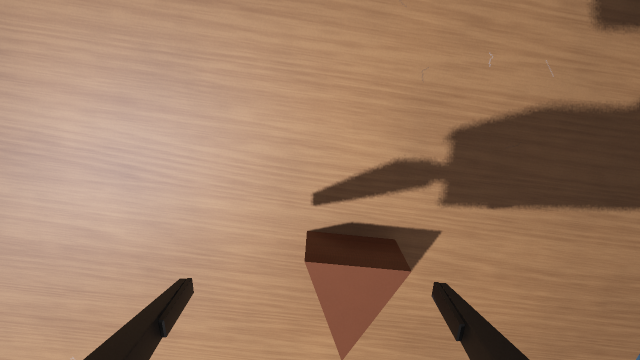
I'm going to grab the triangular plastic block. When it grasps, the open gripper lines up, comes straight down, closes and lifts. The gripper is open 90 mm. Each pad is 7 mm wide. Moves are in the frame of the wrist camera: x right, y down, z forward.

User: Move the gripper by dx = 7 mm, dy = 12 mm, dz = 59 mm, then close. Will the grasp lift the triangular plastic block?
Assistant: Yes
